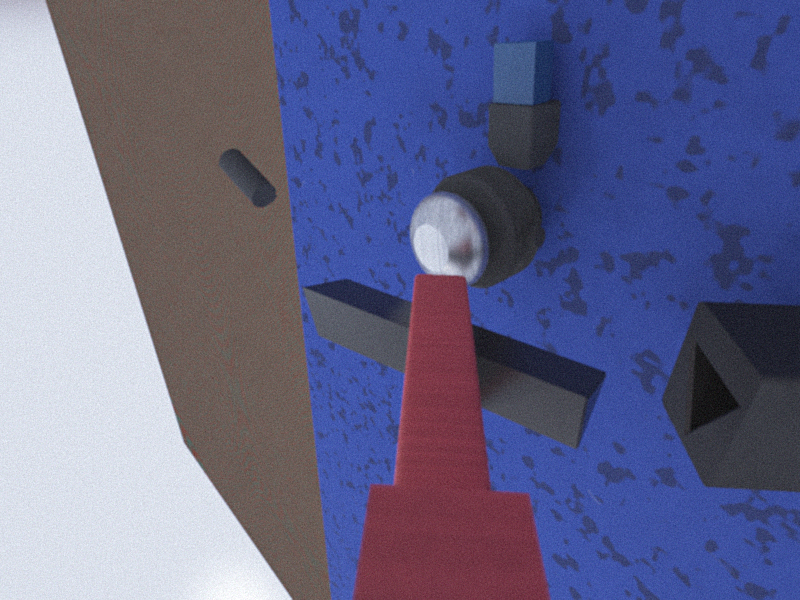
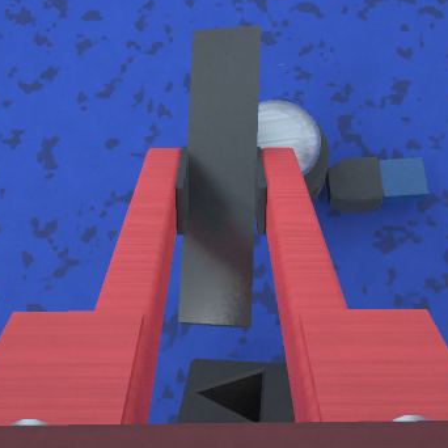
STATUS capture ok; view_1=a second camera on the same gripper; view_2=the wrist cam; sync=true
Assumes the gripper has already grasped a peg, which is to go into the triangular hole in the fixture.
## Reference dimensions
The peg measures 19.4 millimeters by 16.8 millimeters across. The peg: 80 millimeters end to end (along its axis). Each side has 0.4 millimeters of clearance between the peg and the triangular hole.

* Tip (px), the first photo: (591, 407)
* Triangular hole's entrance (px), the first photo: (703, 392)
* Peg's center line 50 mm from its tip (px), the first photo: (405, 333)
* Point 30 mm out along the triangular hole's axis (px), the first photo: (562, 385)
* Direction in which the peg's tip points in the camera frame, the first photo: [0.83, 0.30, -0.47]
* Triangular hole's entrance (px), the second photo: (239, 393)
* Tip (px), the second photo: (220, 324)
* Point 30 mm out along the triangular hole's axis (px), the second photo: (240, 300)
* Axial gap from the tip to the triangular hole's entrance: 22.9 mm
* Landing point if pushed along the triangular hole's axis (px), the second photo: (220, 394)
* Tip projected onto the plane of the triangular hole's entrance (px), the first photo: (697, 412)
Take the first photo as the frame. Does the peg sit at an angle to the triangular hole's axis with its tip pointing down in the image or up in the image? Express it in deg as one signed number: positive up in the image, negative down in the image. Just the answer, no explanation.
-19
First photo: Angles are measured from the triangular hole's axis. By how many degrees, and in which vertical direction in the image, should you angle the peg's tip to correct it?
19° up
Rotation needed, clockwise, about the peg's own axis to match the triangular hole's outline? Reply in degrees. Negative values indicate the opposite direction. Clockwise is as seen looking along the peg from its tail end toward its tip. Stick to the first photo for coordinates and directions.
18
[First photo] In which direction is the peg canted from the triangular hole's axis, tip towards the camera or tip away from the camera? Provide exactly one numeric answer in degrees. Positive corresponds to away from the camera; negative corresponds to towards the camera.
-24
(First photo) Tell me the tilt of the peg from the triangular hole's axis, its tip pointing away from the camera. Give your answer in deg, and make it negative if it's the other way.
-24
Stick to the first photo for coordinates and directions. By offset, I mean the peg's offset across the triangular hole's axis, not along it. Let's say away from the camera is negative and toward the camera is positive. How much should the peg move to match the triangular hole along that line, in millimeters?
+2.7 mm
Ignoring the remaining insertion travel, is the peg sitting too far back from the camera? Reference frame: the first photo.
Yes.
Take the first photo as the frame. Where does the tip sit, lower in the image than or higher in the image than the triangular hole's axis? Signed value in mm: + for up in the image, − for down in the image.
-4.5
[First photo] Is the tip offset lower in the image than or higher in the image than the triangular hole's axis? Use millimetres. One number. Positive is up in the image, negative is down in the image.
-4.5
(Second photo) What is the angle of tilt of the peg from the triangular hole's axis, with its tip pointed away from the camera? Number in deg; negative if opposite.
-31
